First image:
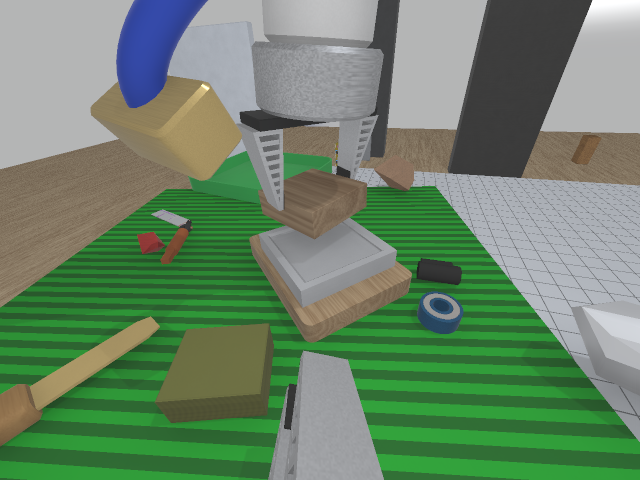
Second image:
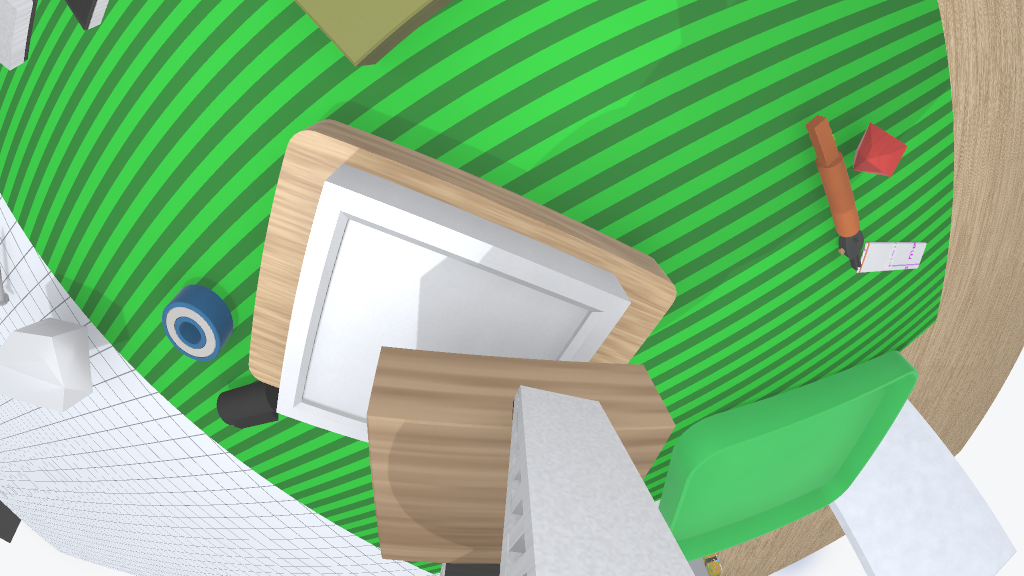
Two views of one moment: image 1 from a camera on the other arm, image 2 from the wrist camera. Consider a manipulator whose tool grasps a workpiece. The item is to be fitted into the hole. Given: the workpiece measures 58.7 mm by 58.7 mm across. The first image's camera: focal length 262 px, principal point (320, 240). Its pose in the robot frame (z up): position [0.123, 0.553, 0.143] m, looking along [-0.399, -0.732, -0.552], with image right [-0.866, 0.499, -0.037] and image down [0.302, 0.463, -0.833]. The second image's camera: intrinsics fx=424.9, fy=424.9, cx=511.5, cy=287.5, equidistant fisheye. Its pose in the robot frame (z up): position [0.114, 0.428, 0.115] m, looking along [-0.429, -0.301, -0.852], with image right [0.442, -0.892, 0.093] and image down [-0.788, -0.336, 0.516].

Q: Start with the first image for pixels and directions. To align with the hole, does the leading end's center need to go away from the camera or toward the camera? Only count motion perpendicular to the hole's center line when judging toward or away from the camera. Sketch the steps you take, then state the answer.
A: The first image: leading end at (314, 210), hole at (323, 241)
The second image: leading end at (499, 445), hole at (430, 368)
Let g be the gap along the axis, d the offset away from the first image's camera, and s the offset to the right in the first image
s ≈ -6.1 mm
In the first image it looks 25.0 mm out along the axis: 0.83 g + 0.56 d + 0.01 s = 25.0
In the second image it looks 19.0 mm across the axis (right is positive): 0.72 d - 0.7 s = 19.0
Solving: g = 16.4 mm, d = 20.5 mm
Answer: Toward
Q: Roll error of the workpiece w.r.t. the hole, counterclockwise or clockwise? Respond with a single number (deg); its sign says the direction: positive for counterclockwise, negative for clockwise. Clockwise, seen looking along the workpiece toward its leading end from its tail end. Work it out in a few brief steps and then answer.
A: Across its leading end, its midline runs from (286, 225) to (338, 197)
Matched to the hole, that would run from (280, 221) to (344, 200)
So it's rolled about 16° counterclockwise
Answer: 16
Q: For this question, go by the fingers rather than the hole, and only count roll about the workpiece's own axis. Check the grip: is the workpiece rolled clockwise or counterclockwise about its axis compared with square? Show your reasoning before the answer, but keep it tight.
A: Across its leading end, its midline runs from (286, 225) to (338, 197)
Square in the fingers, that would run from (283, 224) to (341, 198)
So it's rolled about 7° counterclockwise
Answer: Counterclockwise
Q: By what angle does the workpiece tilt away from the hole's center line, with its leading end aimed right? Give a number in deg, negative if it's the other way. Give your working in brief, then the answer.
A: Leading end at (314, 210)
20 mm back along its center line: (312, 187)
If it were straight, that would be at (313, 187)
The difference has a component of 0.8 px left
At about 1.32 px/mm, that's 0.8 / 1.32 = 0.6 mm
Its tail end leans asin(0.6 / 20) = 2° that way, so its leading end points right
Answer: 2
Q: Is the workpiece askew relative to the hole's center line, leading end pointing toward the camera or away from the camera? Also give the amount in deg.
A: 1 deg away
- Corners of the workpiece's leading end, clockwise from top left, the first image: (262, 214), (314, 189), (366, 207), (314, 240)
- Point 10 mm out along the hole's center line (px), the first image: (323, 230)
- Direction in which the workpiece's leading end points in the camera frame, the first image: [0.07, 0.82, 0.57]
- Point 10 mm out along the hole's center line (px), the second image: (427, 395)
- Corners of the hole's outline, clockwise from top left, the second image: (346, 221), (593, 315), (489, 459), (299, 406)
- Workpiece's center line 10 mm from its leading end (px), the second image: (502, 476)
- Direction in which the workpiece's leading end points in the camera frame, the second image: [-0.11, -0.49, 0.87]
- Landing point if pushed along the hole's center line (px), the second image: (495, 400)
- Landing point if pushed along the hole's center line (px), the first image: (315, 228)
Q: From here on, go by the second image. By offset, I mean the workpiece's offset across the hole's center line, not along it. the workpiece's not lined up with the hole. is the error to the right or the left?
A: to the right
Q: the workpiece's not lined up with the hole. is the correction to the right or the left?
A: to the left
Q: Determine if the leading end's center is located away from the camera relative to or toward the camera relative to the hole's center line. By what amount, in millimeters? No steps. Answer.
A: 12.2 mm away
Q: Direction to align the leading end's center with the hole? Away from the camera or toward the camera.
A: Toward
